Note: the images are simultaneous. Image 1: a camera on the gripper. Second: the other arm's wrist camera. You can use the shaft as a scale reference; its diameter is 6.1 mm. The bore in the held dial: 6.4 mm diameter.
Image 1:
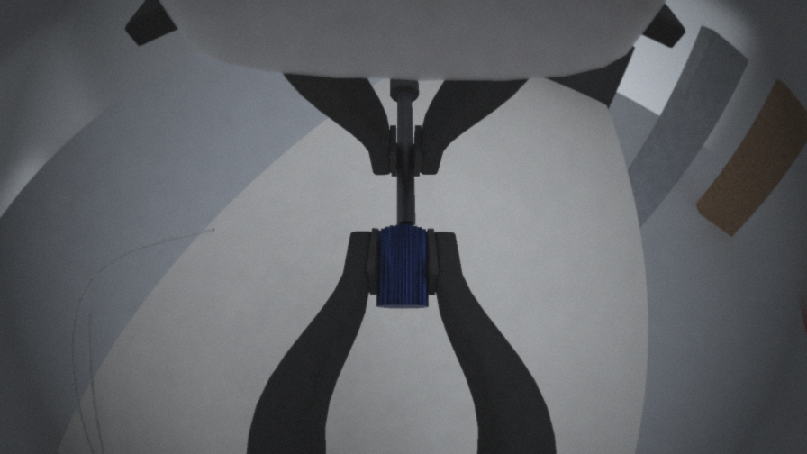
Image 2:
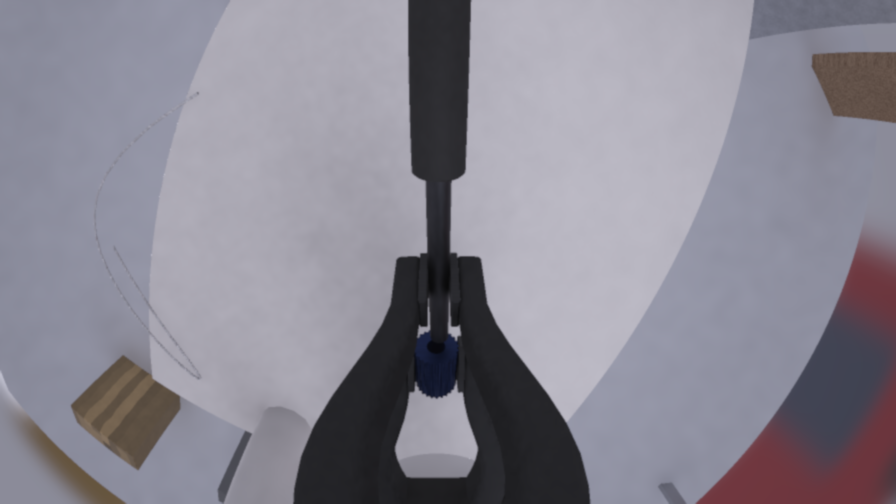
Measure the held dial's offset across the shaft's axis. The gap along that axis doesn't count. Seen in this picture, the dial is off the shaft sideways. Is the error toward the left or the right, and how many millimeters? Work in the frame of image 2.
Toward the left, 1.1 mm

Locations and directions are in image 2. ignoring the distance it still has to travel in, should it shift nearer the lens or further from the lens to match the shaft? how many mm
further from the lens, 1.7 mm

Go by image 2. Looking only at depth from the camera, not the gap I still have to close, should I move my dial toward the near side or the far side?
Toward the far side.
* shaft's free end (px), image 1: [406, 226]
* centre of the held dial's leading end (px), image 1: [402, 232]
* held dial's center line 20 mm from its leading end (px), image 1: [402, 296]
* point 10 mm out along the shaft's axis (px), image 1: [406, 257]
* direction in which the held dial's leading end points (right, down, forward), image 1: [0.01, -0.94, 0.34]
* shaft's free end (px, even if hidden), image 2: [439, 337]
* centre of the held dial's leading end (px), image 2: [436, 346]
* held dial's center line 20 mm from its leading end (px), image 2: [436, 377]
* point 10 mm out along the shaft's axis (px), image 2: [439, 354]
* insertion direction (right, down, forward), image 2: [0.01, -0.81, -0.59]
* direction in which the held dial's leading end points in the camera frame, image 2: [0.03, -0.81, -0.58]
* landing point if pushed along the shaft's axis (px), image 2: [435, 341]
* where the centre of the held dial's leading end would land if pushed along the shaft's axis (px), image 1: [402, 225]
